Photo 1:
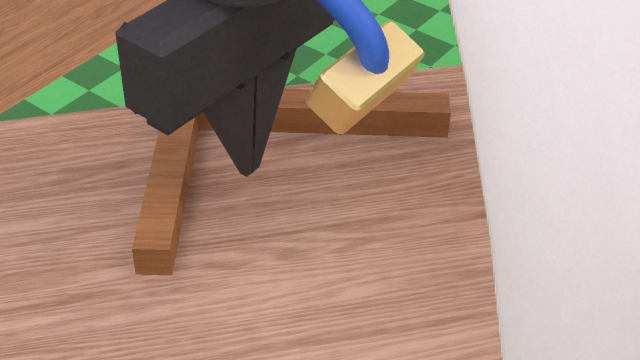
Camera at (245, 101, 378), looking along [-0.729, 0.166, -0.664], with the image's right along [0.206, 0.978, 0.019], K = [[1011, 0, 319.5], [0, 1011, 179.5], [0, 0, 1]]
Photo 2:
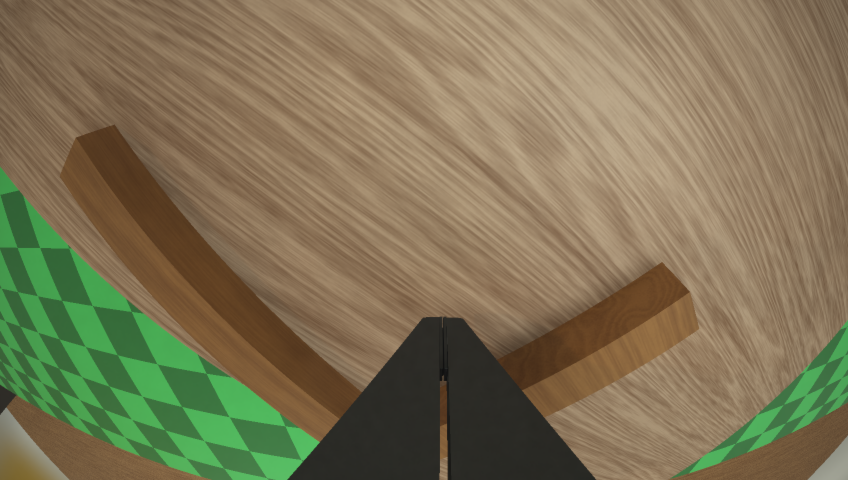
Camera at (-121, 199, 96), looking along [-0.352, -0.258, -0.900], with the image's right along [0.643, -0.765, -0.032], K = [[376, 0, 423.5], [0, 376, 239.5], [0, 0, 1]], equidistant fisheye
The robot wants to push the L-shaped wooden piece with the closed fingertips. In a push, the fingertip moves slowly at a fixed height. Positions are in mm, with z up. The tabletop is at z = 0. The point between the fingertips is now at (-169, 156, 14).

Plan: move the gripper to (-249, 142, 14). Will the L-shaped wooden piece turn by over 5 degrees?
Yes

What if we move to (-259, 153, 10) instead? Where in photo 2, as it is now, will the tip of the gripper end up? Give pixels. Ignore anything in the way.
(304, 437)

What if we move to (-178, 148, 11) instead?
(442, 344)

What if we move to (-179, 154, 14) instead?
(423, 345)

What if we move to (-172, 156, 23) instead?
(435, 349)

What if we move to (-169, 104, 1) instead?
(547, 370)
